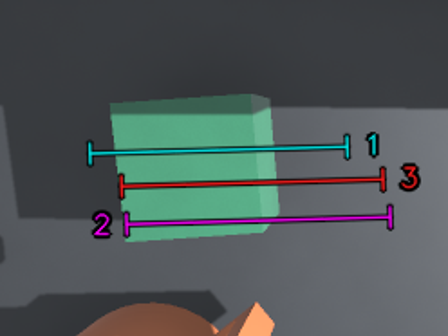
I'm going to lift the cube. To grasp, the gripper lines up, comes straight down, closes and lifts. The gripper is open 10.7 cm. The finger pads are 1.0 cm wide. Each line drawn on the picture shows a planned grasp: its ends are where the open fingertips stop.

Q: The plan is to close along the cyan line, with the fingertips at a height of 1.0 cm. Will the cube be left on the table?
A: No
